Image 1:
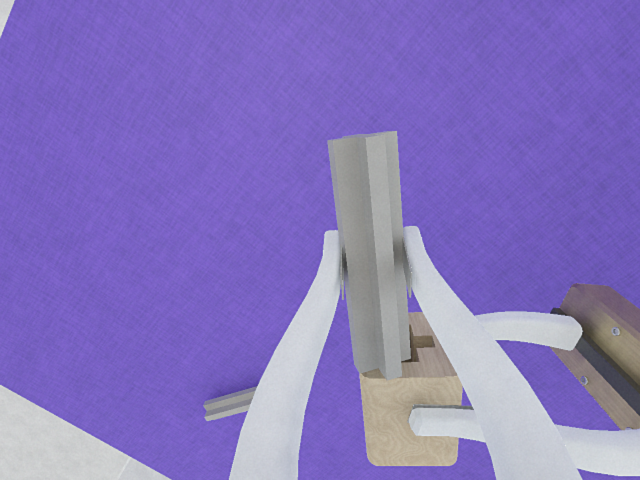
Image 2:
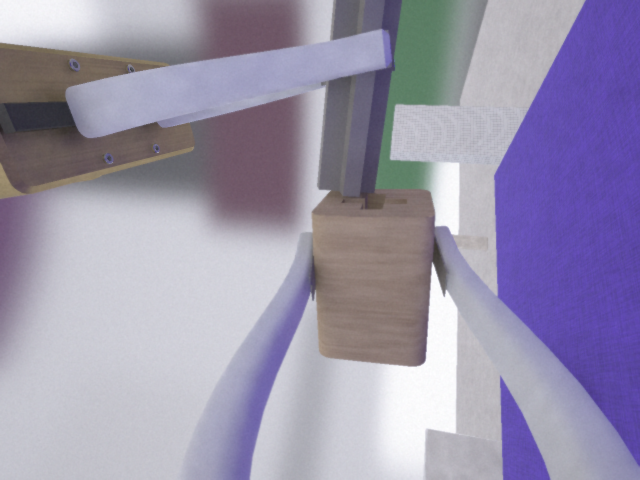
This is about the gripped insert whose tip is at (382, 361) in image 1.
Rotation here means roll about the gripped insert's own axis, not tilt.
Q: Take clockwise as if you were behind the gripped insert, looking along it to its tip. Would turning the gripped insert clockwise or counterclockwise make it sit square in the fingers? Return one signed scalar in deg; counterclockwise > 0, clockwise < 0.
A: -20
